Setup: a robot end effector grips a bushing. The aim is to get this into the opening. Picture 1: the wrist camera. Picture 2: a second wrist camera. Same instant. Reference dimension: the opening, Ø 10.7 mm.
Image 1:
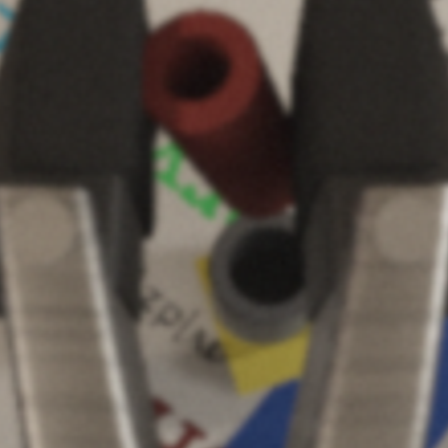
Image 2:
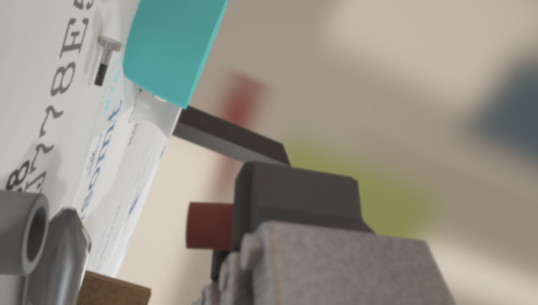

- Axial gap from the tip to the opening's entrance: 28.3 mm

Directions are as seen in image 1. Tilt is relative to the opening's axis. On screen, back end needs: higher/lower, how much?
Higher, 2°

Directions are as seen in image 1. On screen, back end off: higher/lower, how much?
Lower, 2°
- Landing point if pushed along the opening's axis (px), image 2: (39, 213)

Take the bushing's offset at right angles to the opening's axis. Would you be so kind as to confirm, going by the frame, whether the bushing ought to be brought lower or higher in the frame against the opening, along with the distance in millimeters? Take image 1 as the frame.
Lower, 3.4 mm

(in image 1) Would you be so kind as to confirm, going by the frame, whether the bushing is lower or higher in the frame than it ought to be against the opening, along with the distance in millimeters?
Higher, 3.4 mm
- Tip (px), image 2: (188, 224)
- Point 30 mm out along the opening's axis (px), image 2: (194, 243)

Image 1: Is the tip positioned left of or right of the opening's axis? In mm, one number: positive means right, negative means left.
-2.0

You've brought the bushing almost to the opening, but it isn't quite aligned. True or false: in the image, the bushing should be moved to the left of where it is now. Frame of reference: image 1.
False
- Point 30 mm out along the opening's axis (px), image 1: (282, 198)

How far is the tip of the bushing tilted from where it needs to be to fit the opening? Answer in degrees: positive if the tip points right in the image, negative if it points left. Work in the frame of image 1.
+12°

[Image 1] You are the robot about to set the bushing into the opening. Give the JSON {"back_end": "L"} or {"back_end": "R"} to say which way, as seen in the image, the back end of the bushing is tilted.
{"back_end": "L"}
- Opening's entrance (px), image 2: (36, 233)
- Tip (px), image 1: (260, 171)
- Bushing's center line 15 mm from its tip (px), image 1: (230, 124)
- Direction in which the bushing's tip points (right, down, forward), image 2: [-0.99, -0.05, -0.09]
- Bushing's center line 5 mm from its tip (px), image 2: (212, 225)
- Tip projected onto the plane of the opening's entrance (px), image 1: (253, 240)
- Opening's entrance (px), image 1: (269, 265)

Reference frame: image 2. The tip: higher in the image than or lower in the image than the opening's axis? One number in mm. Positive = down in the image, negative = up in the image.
-3.8

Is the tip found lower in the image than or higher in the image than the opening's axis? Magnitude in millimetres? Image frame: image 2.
3.8 mm higher

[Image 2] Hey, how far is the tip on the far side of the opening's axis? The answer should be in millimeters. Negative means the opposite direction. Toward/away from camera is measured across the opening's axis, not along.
-0.9

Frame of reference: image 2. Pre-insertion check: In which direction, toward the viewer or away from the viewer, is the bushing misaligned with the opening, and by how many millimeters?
Toward the viewer, 0.9 mm
